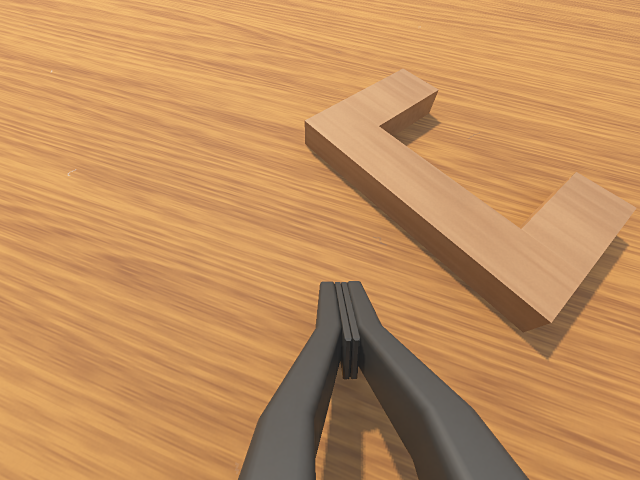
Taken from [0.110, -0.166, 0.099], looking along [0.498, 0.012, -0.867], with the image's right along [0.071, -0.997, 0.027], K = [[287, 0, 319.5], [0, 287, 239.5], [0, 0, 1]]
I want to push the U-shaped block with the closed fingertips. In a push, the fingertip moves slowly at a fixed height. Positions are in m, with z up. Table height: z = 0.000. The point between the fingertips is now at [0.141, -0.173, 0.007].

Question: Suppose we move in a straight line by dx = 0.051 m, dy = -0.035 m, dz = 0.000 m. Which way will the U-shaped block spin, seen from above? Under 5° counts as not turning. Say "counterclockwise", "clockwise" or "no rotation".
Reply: no rotation

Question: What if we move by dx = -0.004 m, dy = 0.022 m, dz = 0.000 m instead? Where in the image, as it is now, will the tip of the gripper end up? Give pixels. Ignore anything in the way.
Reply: [271, 305]
